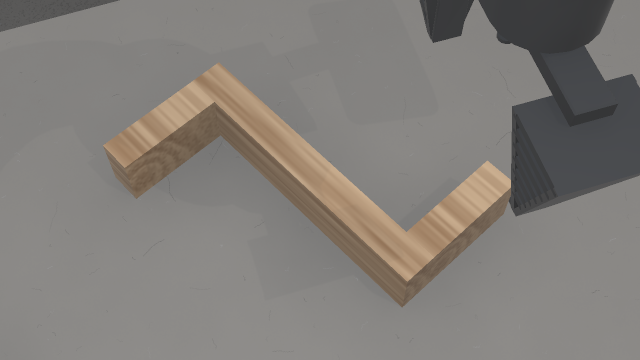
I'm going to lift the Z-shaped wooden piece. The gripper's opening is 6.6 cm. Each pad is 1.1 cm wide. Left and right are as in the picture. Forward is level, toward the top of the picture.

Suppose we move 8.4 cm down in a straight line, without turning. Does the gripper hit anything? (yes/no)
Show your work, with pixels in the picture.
Path of the gripper's tip: [483, 114] to [452, 227]
Height above the table: 11.0 cm to 2.6 cm
Nothing is in the way.
Answer: no
